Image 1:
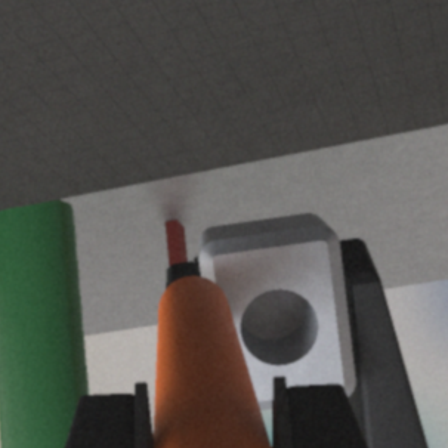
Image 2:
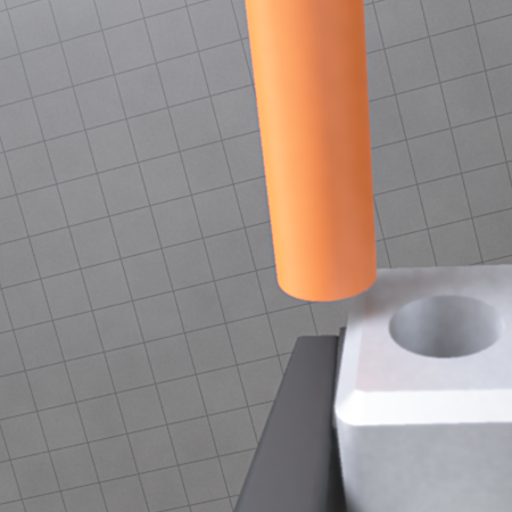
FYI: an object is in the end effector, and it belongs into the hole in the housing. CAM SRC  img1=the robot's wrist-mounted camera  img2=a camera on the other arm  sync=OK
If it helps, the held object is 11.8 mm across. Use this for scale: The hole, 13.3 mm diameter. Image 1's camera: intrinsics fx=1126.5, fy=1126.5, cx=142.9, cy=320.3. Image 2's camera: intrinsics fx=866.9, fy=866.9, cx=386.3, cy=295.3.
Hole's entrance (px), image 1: [279, 327]
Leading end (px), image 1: [193, 310]
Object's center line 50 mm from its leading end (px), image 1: [203, 385]
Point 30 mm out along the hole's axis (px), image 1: [294, 369]
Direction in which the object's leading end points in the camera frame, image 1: [0.02, -0.19, 0.98]
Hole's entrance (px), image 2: [446, 325]
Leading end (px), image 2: [327, 275]
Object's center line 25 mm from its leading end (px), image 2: [310, 66]
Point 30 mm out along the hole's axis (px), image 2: [438, 64]
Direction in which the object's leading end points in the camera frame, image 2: [0.04, 0.86, 0.52]
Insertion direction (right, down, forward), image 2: [0.06, 0.86, 0.51]
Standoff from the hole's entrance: 0.0039 m
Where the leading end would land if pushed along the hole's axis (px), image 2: [330, 303]
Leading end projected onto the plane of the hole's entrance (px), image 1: [193, 306]
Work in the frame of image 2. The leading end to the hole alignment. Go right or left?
Right
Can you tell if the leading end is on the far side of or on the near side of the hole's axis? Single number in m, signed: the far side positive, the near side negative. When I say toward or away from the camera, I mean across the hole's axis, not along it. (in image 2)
0.0067
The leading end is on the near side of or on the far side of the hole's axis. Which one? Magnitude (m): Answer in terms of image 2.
Far side, 0.0067 m
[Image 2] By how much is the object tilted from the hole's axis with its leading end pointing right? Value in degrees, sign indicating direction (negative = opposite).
-1
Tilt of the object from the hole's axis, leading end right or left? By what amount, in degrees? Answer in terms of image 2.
Left, 1 degree
